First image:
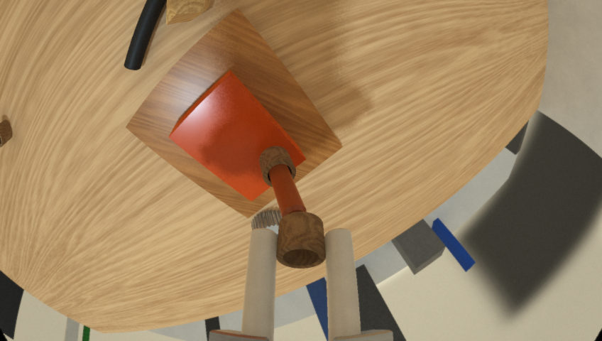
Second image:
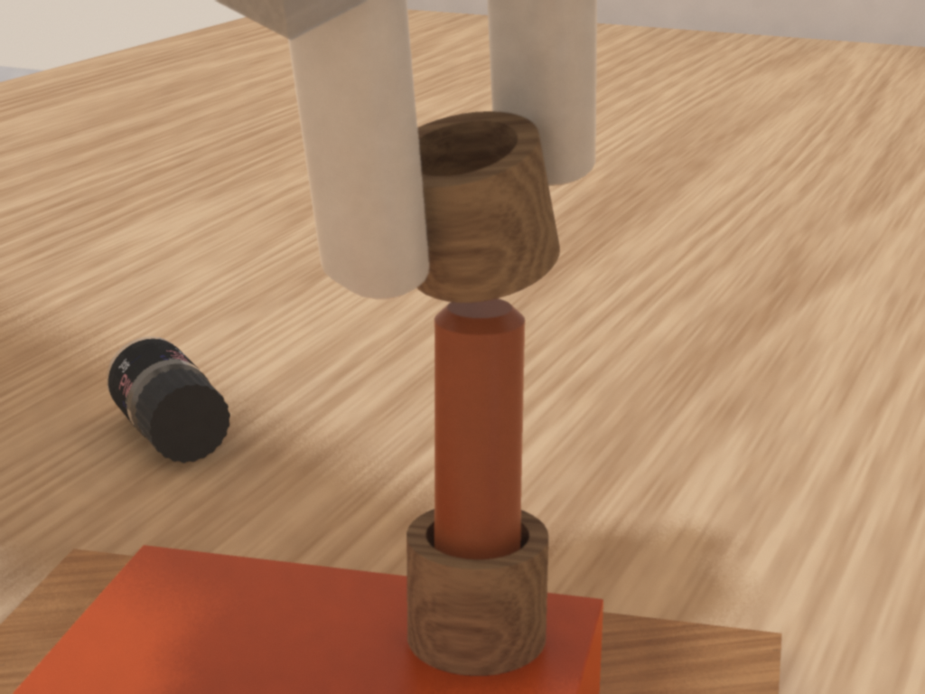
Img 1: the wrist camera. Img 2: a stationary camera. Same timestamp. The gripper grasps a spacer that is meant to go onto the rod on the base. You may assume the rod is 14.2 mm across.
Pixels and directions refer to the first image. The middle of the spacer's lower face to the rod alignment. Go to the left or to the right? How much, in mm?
1.1 mm left
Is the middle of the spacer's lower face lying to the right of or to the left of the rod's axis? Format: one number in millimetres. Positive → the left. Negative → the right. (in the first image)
-1.1
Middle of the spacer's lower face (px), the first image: [301, 225]
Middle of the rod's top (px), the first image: [295, 216]
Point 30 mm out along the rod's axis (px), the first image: [313, 261]
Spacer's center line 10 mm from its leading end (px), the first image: [301, 241]
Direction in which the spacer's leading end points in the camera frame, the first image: [0.00, -0.59, 0.81]
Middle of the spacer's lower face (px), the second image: [485, 261]
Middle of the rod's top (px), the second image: [479, 307]
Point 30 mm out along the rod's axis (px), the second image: [481, 116]
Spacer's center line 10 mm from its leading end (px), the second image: [473, 205]
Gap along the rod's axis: 7.2 mm
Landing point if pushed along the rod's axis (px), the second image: [484, 305]
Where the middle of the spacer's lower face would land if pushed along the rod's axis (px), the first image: [297, 215]
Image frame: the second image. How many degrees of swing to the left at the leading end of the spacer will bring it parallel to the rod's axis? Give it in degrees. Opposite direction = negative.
11.2
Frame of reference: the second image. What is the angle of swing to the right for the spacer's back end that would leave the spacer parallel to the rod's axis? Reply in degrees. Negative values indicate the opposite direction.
11.2
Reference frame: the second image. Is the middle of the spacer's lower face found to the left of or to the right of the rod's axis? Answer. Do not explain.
Right
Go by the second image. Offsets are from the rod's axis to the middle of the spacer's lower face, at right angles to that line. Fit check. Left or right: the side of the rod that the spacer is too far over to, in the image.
Right
